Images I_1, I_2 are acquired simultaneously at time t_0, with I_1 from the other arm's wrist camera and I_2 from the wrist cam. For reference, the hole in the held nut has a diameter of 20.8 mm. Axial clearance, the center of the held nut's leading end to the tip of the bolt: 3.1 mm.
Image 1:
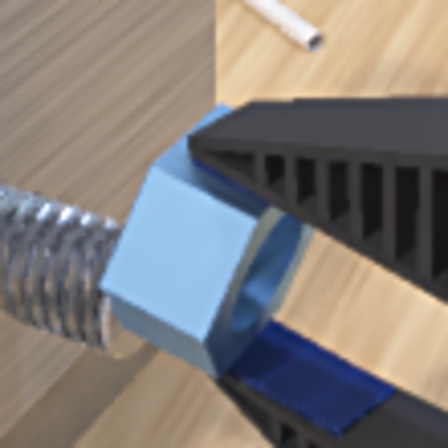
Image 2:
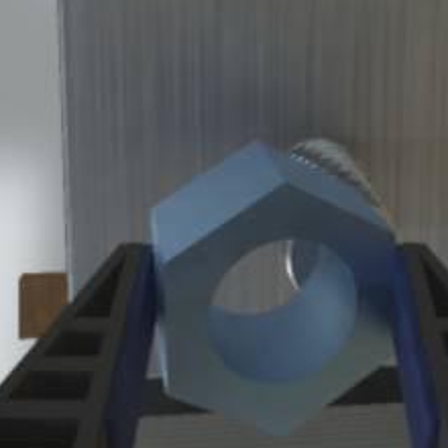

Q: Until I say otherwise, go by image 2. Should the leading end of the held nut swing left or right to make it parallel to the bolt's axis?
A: Right
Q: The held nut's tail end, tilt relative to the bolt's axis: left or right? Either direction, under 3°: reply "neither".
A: Right
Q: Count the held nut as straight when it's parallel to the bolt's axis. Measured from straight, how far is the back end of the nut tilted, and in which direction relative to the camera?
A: 3°, away from the camera
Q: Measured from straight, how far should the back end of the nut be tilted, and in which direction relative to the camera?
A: 3°, toward the camera
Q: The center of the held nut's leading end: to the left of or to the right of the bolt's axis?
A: Left
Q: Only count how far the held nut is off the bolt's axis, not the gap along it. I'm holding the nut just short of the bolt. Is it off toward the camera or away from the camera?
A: It's off toward the camera.
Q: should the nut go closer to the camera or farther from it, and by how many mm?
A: farther from the camera, 6.3 mm
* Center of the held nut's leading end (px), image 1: (169,216)
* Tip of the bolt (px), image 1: (142,298)
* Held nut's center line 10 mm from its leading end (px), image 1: (227,246)
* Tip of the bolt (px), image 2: (345,257)
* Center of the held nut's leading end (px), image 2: (255,252)
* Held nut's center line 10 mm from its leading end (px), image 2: (271,285)
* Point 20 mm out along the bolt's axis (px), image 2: (370,329)
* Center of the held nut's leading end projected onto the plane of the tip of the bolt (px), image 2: (254,242)
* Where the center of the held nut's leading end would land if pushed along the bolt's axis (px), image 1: (151,209)
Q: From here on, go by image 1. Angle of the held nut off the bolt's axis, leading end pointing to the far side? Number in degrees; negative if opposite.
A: -7
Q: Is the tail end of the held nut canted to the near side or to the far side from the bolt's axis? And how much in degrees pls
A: 7° to the far side
